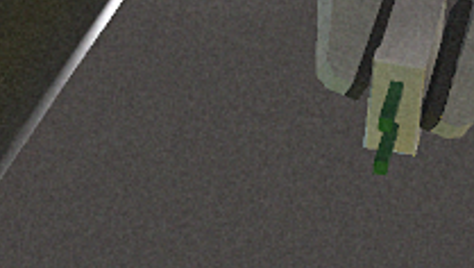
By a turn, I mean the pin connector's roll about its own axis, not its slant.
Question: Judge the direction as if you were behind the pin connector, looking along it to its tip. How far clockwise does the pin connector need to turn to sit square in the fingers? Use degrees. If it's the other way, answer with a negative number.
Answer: -18
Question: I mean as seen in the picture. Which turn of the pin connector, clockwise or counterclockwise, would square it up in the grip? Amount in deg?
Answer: clockwise, 18°
